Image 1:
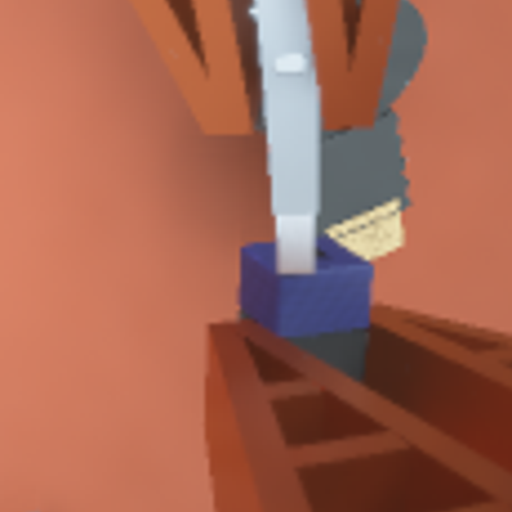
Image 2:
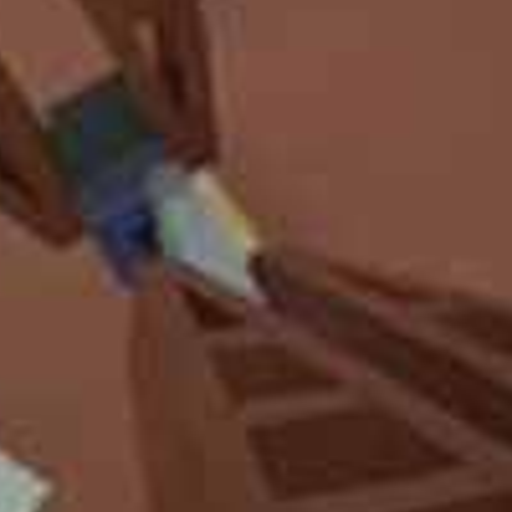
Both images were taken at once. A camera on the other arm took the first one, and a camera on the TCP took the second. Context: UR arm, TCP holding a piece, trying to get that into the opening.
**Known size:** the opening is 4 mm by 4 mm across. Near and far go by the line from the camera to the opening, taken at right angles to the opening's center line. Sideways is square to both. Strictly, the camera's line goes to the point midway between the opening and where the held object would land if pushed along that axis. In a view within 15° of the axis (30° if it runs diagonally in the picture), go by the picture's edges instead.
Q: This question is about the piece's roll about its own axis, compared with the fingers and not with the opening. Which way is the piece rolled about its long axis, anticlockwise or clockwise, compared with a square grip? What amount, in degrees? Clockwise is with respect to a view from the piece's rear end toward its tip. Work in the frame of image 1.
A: Unclear from this view: somewhere between 17° clockwise and 27° anticlockwise. I'd look again from closer, or from another side.

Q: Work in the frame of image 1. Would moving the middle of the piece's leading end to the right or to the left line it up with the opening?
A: right

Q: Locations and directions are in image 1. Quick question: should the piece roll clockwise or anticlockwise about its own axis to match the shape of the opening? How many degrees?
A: Hard to tell from this view: probably between 18° anticlockwise and 62° anticlockwise. A closer look or another angle would help.

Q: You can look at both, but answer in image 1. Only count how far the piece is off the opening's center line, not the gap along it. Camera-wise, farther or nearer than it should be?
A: Nearer

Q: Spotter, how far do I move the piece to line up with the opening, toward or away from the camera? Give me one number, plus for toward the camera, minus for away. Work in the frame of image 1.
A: -7.9 mm

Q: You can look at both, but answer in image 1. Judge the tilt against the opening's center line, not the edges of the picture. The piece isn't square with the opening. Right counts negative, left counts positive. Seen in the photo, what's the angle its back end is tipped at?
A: 4°

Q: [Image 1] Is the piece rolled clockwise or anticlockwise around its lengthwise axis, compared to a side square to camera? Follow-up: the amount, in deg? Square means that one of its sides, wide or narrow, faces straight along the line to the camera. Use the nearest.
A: Unclear from this view: somewhere between 9° clockwise and 50° anticlockwise. I'd look again from closer, or from another side.

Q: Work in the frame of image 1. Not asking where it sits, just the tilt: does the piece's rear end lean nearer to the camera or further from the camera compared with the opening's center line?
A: further
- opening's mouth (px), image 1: x=306, y=253
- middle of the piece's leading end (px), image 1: x=295, y=271
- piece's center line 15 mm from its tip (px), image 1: x=291, y=116
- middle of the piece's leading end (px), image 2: x=164, y=175
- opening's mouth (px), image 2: x=150, y=236
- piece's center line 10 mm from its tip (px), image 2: x=196, y=247
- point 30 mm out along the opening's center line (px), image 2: x=228, y=437
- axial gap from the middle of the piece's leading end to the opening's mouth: 0.6 mm
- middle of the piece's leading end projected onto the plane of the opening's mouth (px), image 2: x=163, y=172
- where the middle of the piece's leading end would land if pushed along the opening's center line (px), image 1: x=294, y=277

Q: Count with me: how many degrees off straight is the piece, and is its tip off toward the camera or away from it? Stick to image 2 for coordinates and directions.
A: 12 degrees, toward the camera.

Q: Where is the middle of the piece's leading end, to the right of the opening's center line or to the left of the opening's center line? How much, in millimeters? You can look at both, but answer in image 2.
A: 3.9 mm right

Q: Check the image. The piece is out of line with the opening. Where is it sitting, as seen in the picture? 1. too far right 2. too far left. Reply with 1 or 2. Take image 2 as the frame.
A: 1
